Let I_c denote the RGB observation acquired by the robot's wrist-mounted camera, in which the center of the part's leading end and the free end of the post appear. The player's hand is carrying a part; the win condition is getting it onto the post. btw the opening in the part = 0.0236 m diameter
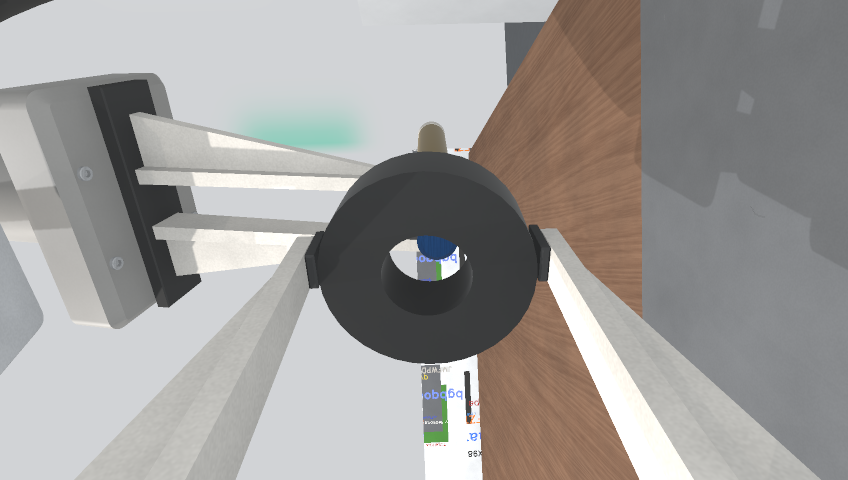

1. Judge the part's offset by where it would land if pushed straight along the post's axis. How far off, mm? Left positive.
2.6 mm

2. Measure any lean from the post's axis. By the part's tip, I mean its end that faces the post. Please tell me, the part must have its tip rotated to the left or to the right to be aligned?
To the left.

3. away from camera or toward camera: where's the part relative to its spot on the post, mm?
toward camera, 0.7 mm

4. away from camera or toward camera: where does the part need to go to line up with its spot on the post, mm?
away from camera, 0.7 mm
